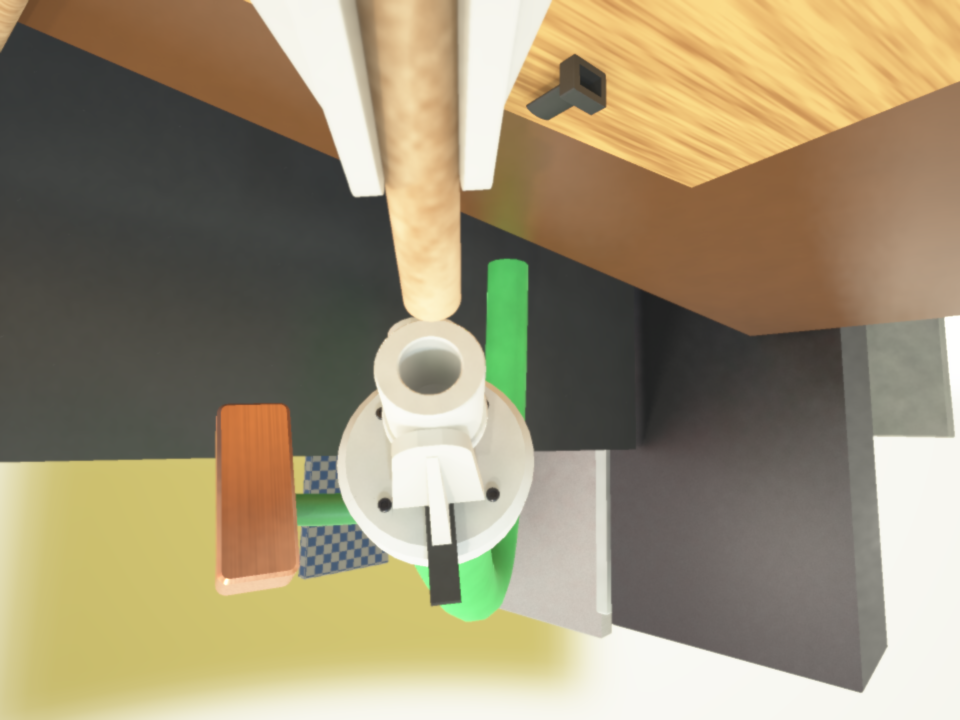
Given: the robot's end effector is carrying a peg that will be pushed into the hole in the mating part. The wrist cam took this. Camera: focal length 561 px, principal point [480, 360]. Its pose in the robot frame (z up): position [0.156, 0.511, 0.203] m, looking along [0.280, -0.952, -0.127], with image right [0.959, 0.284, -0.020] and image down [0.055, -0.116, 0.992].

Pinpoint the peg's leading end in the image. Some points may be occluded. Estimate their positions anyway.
[432, 299]

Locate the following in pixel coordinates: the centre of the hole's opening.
[430, 365]

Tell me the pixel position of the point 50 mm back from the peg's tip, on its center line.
[416, 108]

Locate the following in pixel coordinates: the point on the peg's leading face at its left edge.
[408, 302]

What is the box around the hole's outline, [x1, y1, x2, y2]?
[398, 338, 461, 393]

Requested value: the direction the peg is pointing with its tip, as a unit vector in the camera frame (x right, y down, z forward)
[-0.02, 0.49, 0.87]

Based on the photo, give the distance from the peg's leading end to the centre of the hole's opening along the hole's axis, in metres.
0.018 m

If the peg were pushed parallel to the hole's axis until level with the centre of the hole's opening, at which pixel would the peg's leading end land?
[435, 340]

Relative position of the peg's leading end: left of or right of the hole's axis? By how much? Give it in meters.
Right, 0.002 m

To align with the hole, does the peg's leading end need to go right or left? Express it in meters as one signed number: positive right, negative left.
-0.002

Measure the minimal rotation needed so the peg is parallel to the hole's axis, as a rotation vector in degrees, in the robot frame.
[1, 0, 0]

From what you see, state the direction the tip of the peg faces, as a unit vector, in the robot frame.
[0.25, -0.89, 0.38]

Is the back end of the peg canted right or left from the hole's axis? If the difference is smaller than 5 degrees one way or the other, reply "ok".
ok

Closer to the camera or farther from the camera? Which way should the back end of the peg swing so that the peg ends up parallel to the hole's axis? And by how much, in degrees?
Closer, 1 degree

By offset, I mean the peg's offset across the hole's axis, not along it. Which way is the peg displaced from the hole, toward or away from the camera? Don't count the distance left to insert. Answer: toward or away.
away

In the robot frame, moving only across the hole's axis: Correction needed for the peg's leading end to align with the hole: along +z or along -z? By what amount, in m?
+z, 0.007 m

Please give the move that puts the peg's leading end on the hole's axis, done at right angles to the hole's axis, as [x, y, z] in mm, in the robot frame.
[-1.8, 2.3, 6.8]
